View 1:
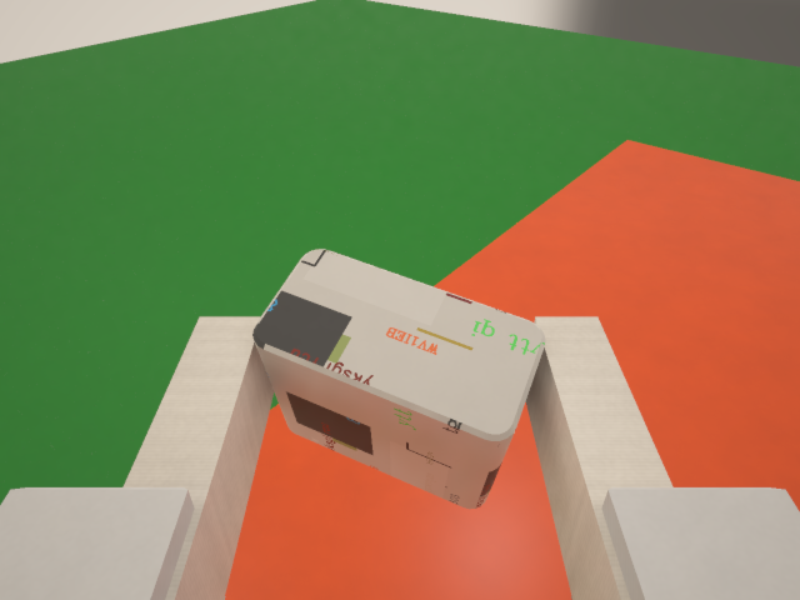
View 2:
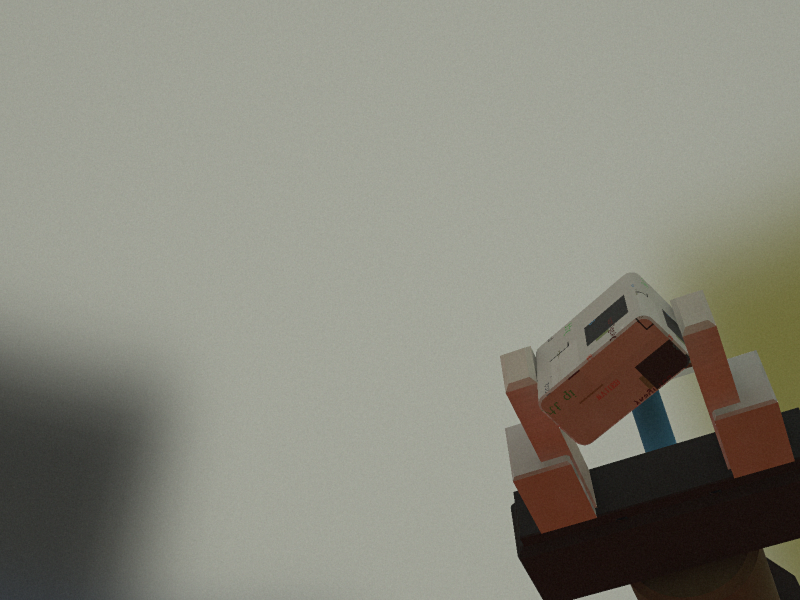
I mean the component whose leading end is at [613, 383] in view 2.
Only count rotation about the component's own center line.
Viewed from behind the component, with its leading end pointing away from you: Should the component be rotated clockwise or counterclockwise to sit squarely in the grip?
Counterclockwise

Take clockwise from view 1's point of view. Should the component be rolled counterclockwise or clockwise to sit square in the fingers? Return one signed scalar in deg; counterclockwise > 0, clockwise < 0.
+24

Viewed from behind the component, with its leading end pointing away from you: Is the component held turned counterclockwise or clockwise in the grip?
Clockwise

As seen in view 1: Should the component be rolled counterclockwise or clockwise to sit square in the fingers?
Counterclockwise

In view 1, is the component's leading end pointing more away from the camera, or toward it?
Away

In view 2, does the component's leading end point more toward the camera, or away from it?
Toward
